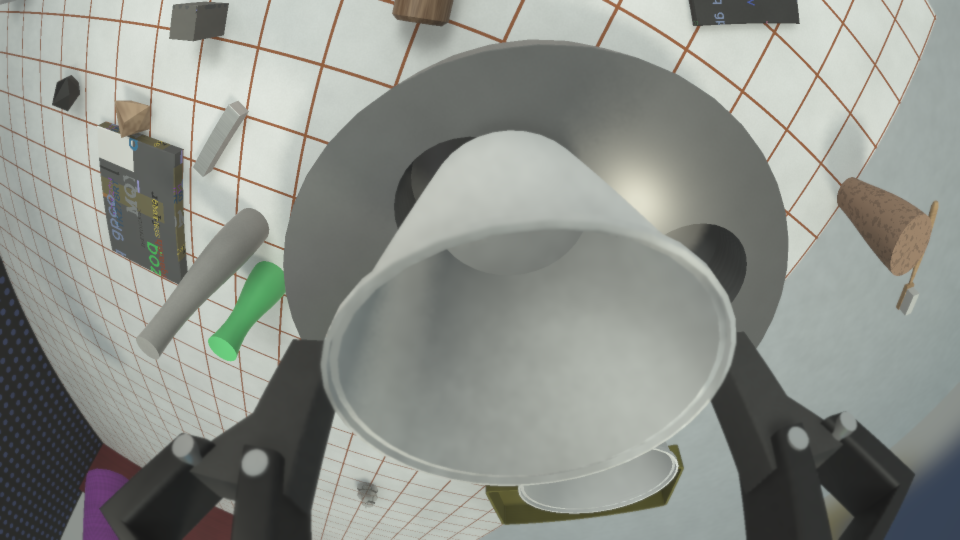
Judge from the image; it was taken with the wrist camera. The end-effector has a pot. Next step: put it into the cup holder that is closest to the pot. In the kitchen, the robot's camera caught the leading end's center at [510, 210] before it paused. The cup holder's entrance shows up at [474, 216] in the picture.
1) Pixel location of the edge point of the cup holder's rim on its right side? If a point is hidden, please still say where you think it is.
[555, 221]

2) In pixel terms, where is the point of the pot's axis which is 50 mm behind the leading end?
[525, 318]

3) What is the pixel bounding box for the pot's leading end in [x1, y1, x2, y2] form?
[428, 130, 591, 275]

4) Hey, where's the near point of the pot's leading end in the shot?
[517, 130]

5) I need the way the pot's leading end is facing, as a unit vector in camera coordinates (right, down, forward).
[0.00, -0.60, 0.80]

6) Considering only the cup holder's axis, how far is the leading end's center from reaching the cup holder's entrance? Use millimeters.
5.6 mm

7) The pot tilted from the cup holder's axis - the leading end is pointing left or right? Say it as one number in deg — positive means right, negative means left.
-3

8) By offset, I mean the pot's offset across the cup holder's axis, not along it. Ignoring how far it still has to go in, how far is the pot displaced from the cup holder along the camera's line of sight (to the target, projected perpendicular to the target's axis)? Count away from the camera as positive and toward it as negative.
-5.9 mm

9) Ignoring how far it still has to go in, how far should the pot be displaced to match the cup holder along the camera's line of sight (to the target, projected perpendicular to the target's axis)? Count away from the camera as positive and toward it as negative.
+5.9 mm

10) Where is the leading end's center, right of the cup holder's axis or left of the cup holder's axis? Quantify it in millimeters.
right, 12.0 mm

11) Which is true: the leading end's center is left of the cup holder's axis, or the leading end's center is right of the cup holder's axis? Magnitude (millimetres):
right, 12.0 mm

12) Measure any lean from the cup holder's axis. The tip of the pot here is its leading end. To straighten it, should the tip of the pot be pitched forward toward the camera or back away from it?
The tip should be pitched back away from the camera.
